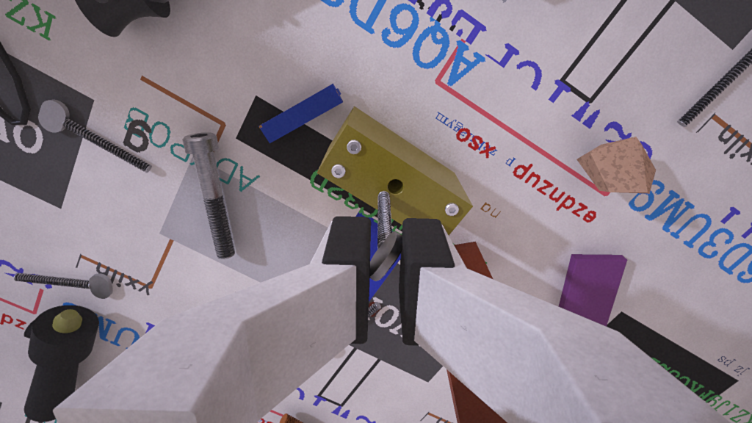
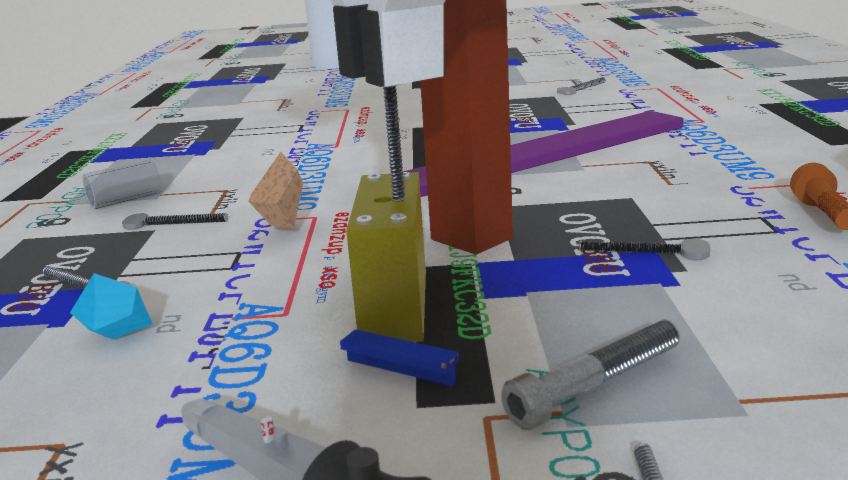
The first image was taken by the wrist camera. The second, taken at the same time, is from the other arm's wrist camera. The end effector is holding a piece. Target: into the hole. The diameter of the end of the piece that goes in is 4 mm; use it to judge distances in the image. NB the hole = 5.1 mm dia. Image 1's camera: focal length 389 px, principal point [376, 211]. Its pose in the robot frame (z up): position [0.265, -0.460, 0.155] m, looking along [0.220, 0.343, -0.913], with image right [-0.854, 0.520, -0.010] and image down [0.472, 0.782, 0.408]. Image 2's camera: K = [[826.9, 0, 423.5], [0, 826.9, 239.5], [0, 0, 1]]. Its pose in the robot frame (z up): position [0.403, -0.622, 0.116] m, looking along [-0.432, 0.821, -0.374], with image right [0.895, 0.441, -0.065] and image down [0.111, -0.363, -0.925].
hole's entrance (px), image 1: [395, 186]
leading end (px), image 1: [383, 196]
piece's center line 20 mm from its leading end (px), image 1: [384, 222]
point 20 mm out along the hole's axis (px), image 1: [398, 211]
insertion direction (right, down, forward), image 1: [0.01, -0.41, 0.91]
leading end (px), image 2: [398, 199]
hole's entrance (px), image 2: [383, 199]
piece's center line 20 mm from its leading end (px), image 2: [393, 134]
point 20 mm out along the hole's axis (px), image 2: [377, 134]
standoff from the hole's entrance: 0.1 mm
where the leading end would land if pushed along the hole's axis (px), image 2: [398, 200]
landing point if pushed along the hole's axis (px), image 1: [383, 196]
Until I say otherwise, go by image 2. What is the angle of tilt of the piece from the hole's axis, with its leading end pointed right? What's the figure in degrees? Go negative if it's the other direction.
0
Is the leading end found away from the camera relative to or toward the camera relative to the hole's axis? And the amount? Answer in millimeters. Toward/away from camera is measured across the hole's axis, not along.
toward, 1.8 mm
